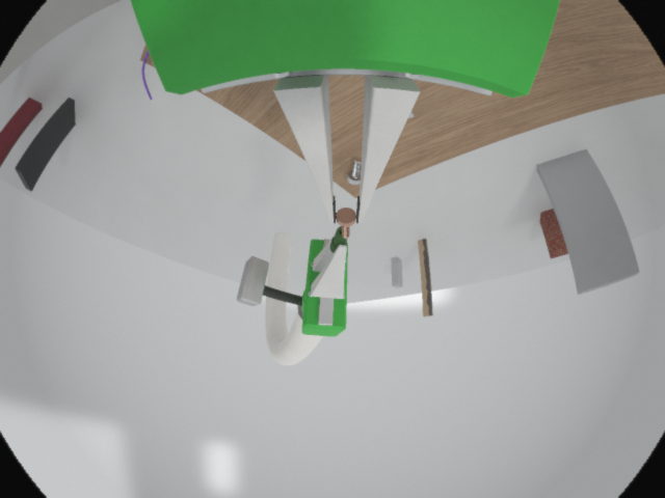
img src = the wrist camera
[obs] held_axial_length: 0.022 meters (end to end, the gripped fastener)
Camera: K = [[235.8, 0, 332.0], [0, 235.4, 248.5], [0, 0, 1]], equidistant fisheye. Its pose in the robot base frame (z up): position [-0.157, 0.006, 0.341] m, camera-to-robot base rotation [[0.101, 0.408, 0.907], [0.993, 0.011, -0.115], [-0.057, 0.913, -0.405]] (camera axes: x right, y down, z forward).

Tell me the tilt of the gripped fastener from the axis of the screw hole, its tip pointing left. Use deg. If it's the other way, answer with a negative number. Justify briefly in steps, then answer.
Tip at (345, 235)
20 mm back along its center line: (346, 217)
If it were straight, that would be at (352, 217)
The difference has a component of 5.9 px left
At about 1.71 px/mm, that's 5.9 / 1.71 = 3.5 mm
Its back end leans asin(3.5 / 20) = 10° that way, so its tip points right
Answer: -10
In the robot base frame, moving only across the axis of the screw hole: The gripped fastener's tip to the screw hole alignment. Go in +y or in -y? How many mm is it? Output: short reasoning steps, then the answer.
Move right ≈ -2.6 mm, along [0.21, 0.94, 0.26]
Move away from the camera ≈ 8.6 mm, along [0.14, 0.24, -0.96]
y: -2.6 × 0.94 + 8.6 × 0.24 = -0.4 mm
Answer: 0.4 mm -y
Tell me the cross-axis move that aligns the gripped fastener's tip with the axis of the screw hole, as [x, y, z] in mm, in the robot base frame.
[0.7, -0.5, -8.9]
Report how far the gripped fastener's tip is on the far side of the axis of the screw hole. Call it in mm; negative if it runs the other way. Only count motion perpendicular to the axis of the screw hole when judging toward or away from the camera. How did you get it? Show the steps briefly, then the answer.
Tip at (345, 235), screw hole at (342, 232)
Gap along the axis ≈ 10.1 mm
Pushed straight in, it lands at (342, 243)
Its miss has a component of 10.2 px towards the camera
Scale that way ≈ 1.19 px/mm
Offset = 10.2 / 1.19 = 8.6 mm
Answer: -8.6
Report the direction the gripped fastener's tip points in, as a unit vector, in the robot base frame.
[1.00, -0.06, 0.08]
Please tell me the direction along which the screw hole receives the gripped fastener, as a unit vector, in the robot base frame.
[0.97, -0.24, 0.08]
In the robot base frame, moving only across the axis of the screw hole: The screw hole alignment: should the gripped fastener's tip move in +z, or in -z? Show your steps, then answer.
Move right ≈ -2.6 mm, along [0.21, 0.94, 0.26]
Move away from the camera ≈ 8.6 mm, along [0.14, 0.24, -0.96]
z: -2.6 × 0.26 + 8.6 × -0.96 = -8.9 mm
Answer: -z
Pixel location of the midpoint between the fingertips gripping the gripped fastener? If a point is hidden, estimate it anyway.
(346, 219)
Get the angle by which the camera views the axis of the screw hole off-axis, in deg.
34
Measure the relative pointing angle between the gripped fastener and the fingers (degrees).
0
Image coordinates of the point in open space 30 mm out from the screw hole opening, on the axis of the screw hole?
(351, 206)
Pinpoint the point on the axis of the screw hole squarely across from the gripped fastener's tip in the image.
(345, 224)
